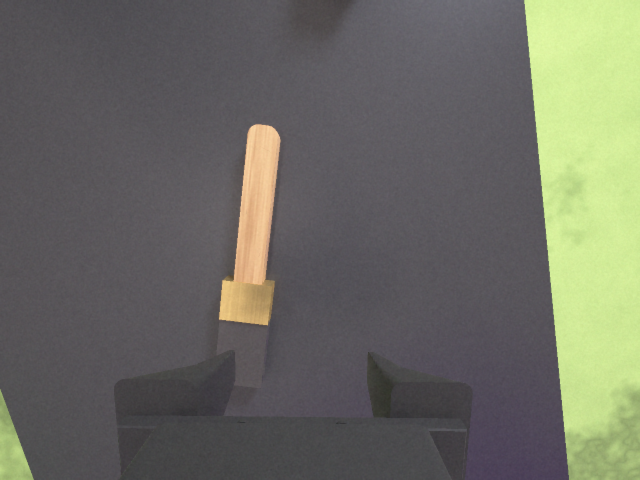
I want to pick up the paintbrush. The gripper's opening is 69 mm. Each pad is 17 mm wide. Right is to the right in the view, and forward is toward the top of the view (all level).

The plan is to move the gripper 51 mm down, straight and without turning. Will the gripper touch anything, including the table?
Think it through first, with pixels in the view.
Path of the gripper's tip: (301, 365) to (305, 325)
Height above the table: 51 mm to 0 mm
After 39 mm, a finger hits the paintbrush at (250, 322).
Answer: Yes.

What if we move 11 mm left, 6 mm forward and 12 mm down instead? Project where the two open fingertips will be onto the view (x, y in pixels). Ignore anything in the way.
(220, 343) and (343, 345)

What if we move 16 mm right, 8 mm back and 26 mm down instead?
(274, 354) and (387, 355)
